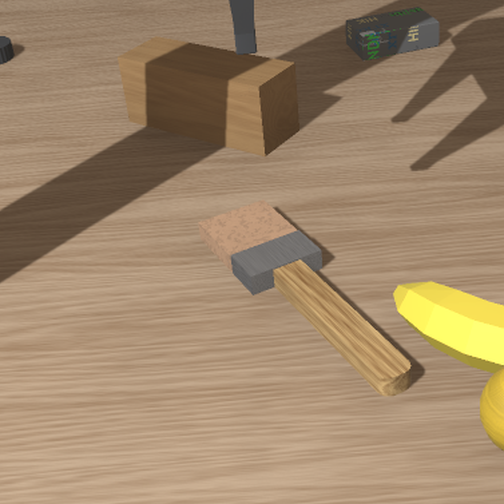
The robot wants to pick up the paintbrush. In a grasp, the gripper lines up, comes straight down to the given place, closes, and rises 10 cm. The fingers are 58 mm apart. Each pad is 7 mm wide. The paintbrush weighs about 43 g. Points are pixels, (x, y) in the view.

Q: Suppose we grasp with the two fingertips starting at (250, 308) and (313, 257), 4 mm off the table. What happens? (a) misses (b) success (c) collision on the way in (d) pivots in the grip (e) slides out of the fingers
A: c
